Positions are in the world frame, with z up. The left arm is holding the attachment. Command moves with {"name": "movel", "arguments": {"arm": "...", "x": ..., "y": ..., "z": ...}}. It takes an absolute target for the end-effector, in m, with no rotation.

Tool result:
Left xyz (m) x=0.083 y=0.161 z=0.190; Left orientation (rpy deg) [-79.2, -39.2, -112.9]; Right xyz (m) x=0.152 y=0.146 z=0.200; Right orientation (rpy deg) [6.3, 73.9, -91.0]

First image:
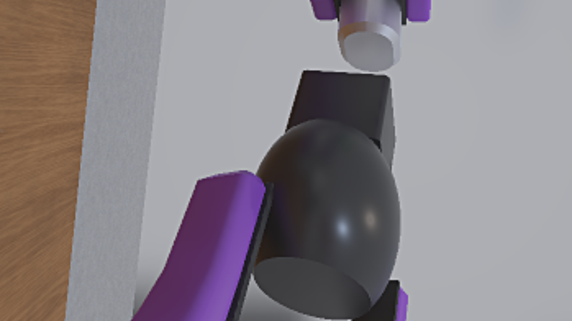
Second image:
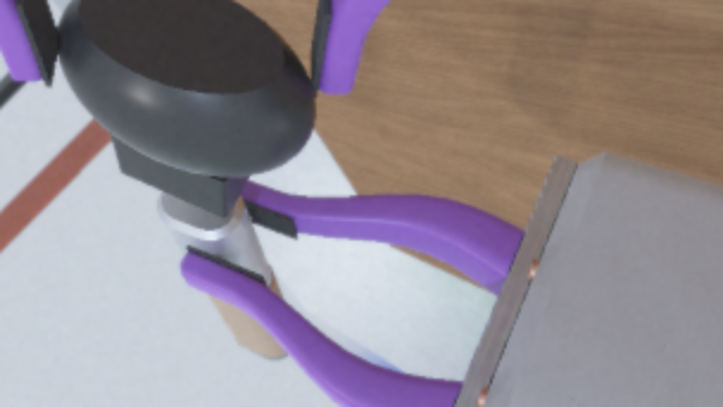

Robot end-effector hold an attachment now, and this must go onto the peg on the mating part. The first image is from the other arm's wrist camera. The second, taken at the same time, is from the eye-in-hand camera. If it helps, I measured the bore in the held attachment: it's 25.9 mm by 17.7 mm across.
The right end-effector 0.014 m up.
{"name": "movel", "arguments": {"arm": "right", "x": 0.152, "y": 0.146, "z": 0.214}}
